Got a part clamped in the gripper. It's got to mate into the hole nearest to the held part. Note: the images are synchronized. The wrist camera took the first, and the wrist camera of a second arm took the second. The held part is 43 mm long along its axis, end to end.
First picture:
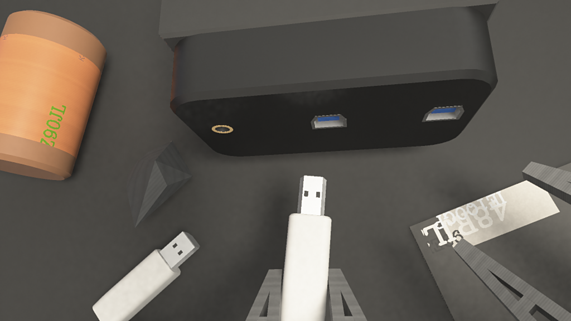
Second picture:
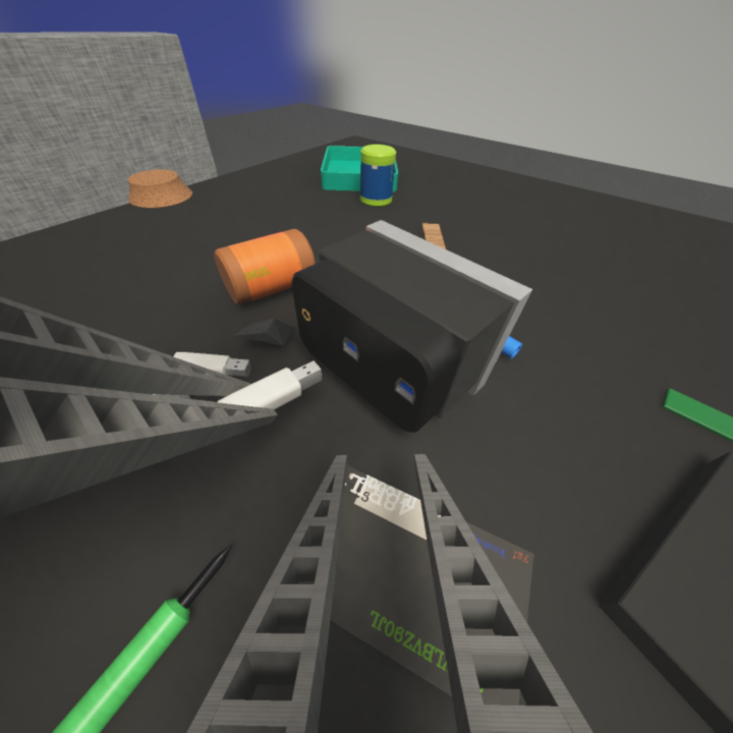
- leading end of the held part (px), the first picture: (313, 178)
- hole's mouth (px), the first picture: (328, 121)
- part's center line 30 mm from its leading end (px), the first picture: (305, 280)
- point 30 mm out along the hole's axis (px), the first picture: (333, 221)
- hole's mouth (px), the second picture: (350, 348)
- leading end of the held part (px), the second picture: (317, 369)
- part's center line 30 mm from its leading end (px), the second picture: (256, 400)
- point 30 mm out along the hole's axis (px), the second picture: (297, 383)
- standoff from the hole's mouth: 15.6 mm
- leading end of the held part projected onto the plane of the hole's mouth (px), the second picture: (342, 353)
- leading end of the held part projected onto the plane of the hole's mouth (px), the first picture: (311, 131)

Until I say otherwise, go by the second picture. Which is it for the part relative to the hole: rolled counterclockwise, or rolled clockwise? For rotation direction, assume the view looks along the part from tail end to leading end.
clockwise

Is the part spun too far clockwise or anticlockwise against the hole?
clockwise

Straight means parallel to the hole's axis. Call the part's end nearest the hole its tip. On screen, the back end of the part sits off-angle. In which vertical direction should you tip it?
Down

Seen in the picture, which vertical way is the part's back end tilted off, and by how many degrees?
Up, 6.1°

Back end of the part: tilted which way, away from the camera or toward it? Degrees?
Away from the camera, 1.9°

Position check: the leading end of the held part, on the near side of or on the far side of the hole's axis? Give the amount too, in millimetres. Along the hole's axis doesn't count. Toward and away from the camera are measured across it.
far side, 9.2 mm

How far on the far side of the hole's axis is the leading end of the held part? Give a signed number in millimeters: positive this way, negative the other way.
9.2

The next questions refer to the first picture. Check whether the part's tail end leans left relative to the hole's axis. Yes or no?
yes

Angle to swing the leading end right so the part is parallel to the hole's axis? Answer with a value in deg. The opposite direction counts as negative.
-6.1
